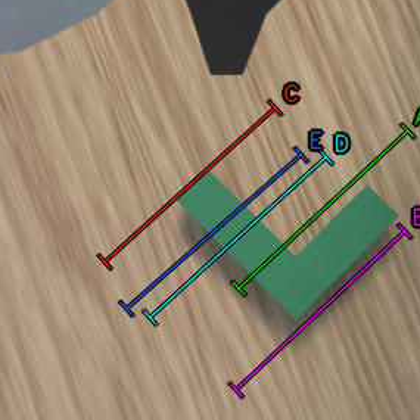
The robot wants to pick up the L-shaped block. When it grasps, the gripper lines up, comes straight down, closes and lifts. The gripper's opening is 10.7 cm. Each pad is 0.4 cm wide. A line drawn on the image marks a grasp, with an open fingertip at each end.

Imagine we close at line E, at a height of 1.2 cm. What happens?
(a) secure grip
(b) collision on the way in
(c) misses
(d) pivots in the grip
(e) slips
a
